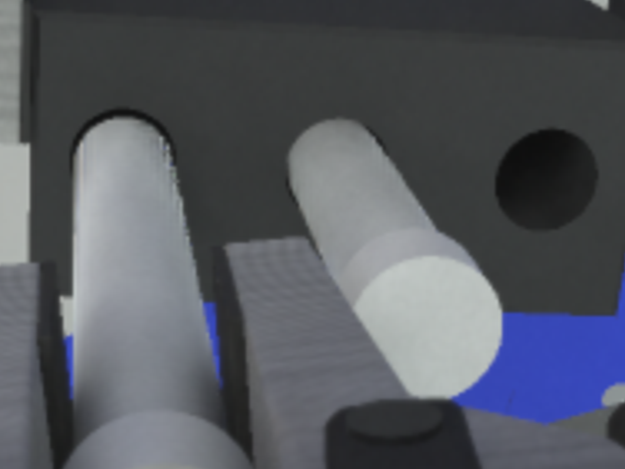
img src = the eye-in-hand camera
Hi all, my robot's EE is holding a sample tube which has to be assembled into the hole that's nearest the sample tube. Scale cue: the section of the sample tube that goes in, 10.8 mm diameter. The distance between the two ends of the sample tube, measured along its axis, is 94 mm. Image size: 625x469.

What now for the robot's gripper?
It's lined up and straight, so push it straight in.
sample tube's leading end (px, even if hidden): (123,164)
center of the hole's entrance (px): (123,162)
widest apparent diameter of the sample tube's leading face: 88 px
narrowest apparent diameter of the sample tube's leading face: 87 px
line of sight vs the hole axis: 14°
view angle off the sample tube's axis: 14°
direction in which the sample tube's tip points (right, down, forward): [-0.08, -0.43, 0.90]
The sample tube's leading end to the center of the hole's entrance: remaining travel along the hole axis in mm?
Unclear when looking along the axis: probably 0 to 17 mm. A look from the side would settle it.
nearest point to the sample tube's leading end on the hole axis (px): (123,162)
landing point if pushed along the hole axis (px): (123,164)
